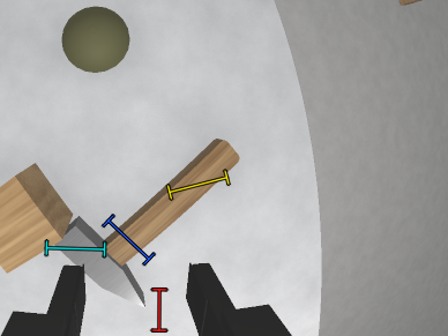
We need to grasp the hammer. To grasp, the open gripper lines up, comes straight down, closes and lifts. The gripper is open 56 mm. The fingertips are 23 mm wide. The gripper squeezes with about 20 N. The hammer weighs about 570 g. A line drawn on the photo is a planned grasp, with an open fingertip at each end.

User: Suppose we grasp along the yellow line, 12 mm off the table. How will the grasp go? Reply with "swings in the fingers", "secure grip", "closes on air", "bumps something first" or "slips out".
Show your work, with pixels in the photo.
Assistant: Open fingertips: (169, 192) and (226, 177)
Way in: a finger hits the hammer at (170, 189).
Answer: bumps something first
